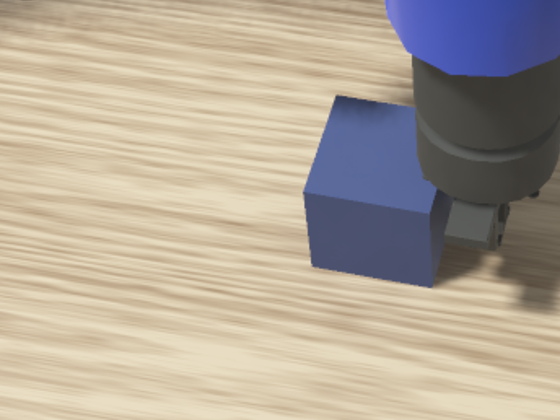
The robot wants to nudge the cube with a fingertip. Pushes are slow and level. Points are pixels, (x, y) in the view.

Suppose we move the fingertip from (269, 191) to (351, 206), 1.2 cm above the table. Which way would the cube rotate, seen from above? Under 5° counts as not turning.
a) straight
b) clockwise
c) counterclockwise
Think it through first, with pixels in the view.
In the view, it goes mostly right.
The center of mass is at (384, 191). Projected to the push's height, it's at (385, 212).
The push's line passes through the center of mass.
Pushing right, through the center of mass, slides it with almost no turn.
Answer: a
